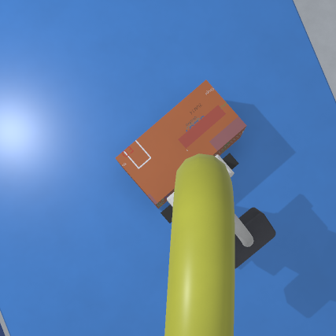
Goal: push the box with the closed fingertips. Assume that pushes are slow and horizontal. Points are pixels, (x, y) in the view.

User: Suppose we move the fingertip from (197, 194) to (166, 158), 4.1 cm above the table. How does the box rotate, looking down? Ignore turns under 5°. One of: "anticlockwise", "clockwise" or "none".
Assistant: clockwise
